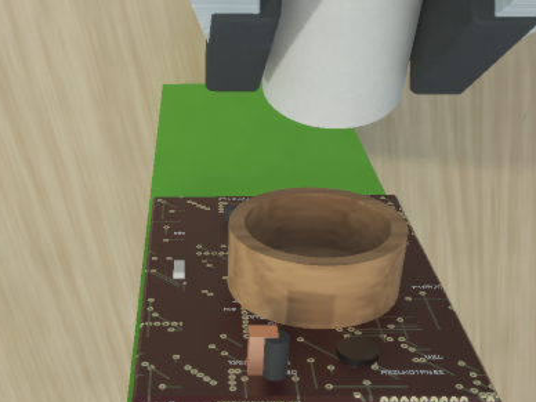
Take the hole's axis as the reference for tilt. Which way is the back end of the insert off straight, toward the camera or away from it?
Toward the camera, by 19°.
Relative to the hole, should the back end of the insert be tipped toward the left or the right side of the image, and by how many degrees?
Toward the left side, 2 degrees
